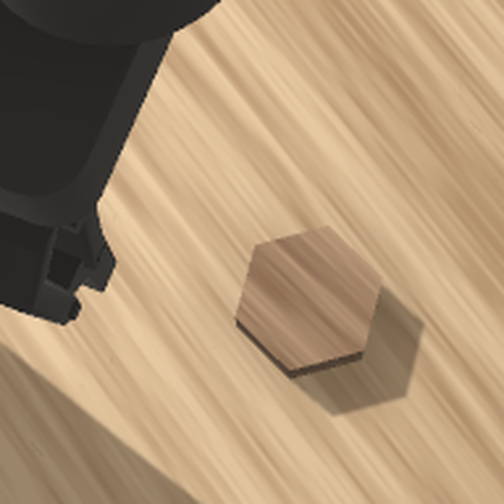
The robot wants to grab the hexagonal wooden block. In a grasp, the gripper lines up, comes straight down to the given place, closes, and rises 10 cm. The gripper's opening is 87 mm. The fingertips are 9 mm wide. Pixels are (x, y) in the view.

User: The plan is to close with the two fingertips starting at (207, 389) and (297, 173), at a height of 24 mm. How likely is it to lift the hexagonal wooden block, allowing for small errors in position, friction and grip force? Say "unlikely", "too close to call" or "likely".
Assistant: unlikely
